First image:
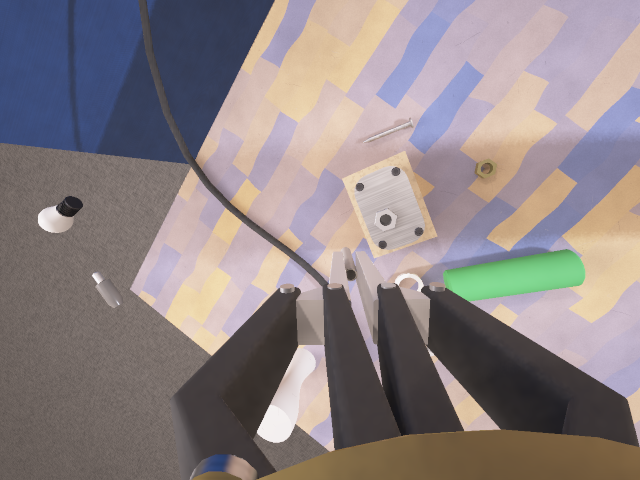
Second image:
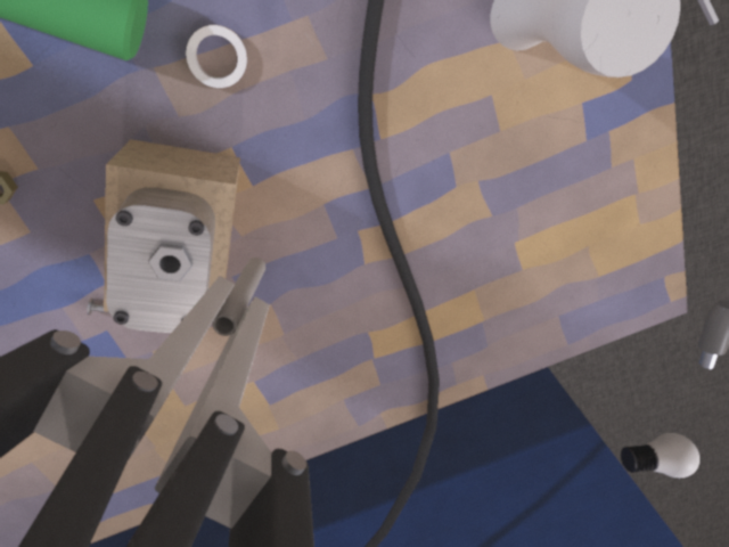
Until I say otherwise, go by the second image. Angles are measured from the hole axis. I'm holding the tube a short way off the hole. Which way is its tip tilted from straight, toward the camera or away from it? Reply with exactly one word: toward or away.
away
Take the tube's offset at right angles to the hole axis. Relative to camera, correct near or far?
Far
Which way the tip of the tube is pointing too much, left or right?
It points too much to the right.
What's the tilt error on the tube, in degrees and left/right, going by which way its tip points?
10° right
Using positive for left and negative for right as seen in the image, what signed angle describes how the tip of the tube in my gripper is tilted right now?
-10°
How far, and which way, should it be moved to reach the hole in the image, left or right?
29.5 mm left
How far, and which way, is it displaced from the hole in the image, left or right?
29.5 mm right
